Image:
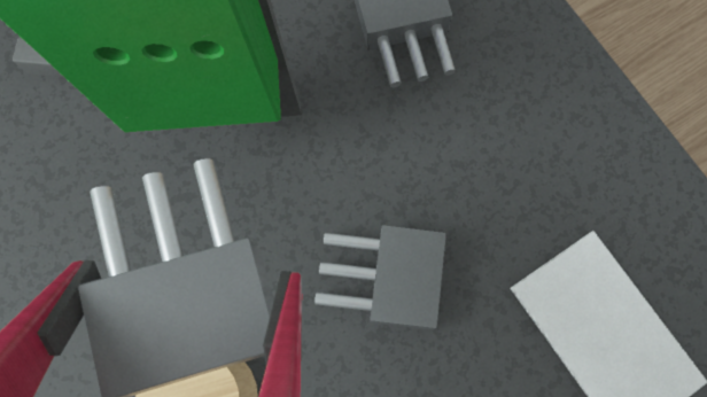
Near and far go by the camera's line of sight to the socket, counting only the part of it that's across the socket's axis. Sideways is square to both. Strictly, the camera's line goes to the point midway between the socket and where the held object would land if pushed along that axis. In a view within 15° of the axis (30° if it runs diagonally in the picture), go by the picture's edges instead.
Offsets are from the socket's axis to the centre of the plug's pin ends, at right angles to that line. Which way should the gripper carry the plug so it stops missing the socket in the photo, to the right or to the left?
It should carry it to the right.
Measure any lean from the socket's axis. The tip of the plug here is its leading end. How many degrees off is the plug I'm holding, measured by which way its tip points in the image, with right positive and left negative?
-11°
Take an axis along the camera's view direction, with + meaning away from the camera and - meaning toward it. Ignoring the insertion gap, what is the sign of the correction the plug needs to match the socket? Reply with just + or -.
+
